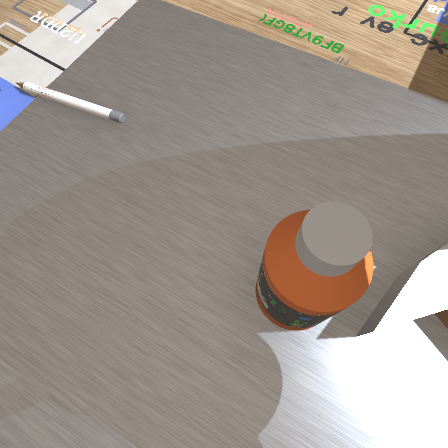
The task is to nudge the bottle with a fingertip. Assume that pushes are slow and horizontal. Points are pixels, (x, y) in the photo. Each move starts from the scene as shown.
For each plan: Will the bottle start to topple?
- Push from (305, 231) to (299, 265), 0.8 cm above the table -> No.
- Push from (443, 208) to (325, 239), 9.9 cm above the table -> Yes.
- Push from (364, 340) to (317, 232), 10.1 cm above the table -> Yes.
